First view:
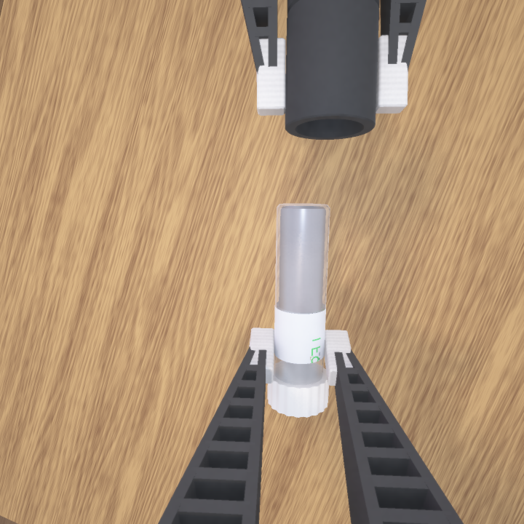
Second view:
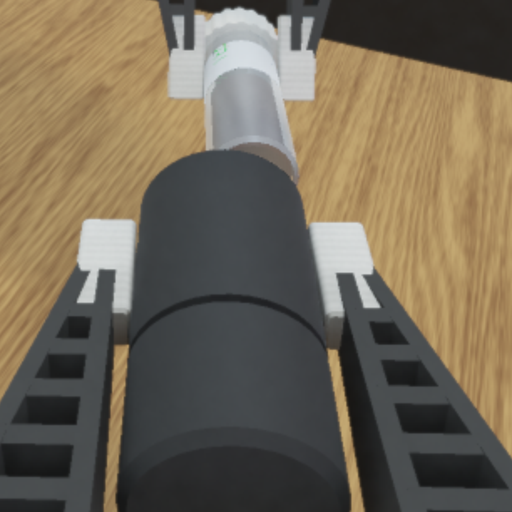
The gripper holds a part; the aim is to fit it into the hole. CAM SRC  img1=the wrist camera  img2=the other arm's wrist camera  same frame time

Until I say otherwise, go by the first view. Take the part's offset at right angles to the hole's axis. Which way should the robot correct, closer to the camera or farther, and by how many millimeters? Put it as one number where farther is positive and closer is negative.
-8.2 mm

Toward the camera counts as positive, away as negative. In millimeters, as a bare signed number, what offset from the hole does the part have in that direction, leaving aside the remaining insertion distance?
-8.2

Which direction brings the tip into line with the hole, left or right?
Right

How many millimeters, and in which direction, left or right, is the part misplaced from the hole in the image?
7.6 mm, left

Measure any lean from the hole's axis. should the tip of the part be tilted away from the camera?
yes

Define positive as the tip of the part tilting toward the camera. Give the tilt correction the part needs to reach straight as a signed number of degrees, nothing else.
-7

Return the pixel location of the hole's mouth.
(329,129)

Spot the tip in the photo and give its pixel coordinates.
(303,204)

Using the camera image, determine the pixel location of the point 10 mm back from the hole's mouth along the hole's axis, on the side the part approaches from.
(328,162)

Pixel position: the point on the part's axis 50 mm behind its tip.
(299,345)

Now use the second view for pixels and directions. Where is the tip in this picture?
(253,179)

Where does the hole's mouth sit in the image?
(221,215)

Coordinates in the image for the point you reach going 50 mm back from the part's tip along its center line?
(240,78)

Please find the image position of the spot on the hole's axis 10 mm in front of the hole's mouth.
(220,179)

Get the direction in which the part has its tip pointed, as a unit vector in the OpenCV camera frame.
[-0.06, 0.40, -0.92]

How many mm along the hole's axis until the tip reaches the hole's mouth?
22.2 mm

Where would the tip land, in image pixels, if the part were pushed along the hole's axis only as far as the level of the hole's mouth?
(260,256)

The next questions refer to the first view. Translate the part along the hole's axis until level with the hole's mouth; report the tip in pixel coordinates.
(304,136)
